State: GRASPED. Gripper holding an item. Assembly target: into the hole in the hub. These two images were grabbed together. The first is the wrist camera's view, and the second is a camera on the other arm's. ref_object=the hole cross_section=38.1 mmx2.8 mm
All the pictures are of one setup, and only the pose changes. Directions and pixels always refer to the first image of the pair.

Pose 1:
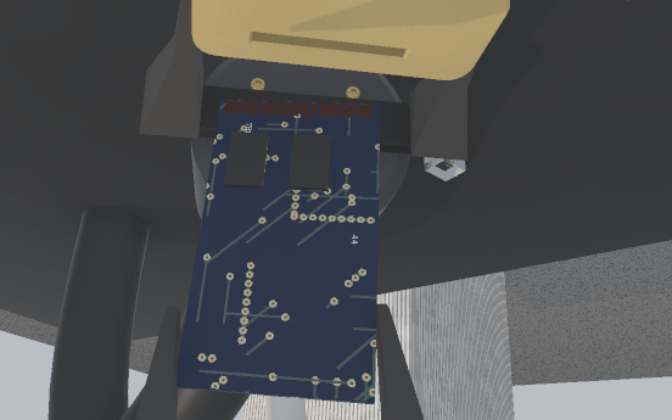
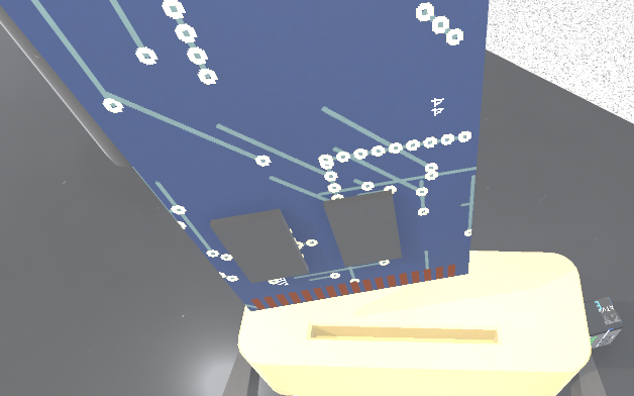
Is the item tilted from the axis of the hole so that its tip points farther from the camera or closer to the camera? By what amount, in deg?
1.1° farther

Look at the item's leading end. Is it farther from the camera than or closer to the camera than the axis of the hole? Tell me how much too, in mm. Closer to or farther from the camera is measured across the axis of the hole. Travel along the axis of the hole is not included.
1.2 mm closer

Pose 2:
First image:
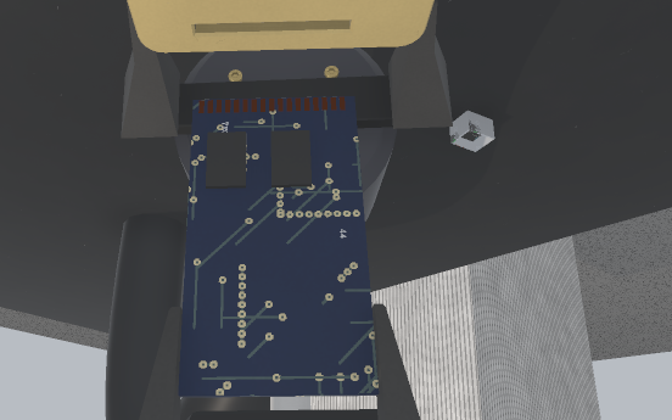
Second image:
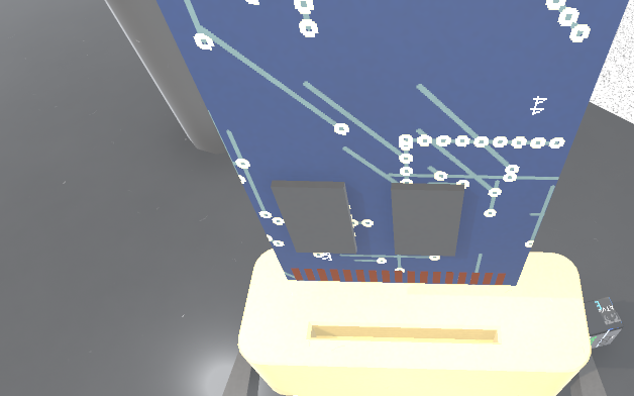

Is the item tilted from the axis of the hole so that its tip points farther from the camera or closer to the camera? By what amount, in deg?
0.0°

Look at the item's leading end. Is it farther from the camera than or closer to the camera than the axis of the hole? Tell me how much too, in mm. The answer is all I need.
0.0 mm
